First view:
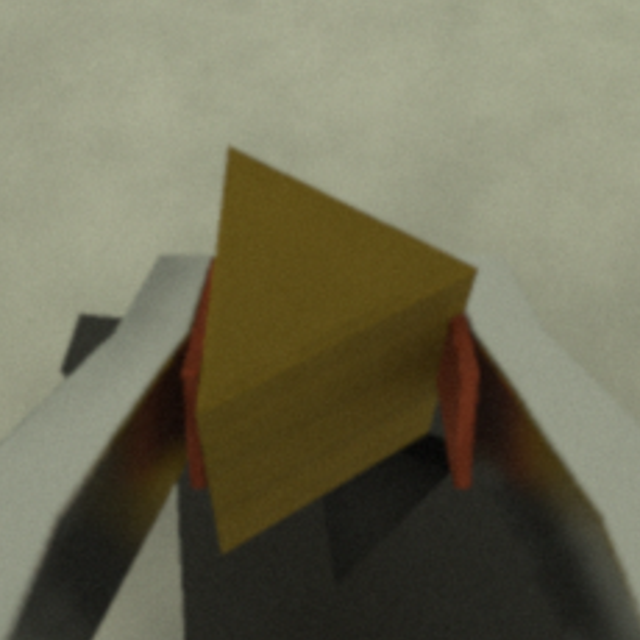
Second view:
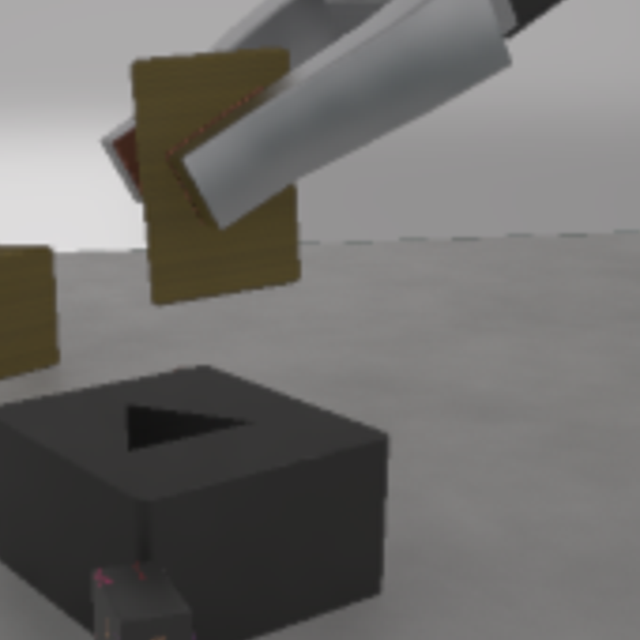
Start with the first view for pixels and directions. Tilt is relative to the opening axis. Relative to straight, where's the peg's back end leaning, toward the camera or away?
It's leaning away from the camera.
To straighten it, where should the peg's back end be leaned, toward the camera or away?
It should be leaned toward the camera.
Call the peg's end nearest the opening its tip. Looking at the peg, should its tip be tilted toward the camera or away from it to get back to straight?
away
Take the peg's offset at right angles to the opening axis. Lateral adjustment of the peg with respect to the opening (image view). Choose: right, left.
Right
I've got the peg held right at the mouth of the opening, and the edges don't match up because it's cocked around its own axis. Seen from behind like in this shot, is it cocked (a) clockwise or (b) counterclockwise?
a
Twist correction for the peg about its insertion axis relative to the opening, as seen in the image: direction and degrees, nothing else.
counterclockwise 10.5°
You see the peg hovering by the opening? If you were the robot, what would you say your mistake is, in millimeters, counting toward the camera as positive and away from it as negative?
+5.5 mm
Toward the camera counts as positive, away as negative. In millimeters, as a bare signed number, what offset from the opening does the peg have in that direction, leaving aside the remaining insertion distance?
5.5
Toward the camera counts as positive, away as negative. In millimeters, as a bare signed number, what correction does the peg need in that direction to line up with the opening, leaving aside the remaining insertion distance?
-5.5
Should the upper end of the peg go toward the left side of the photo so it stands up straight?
Yes
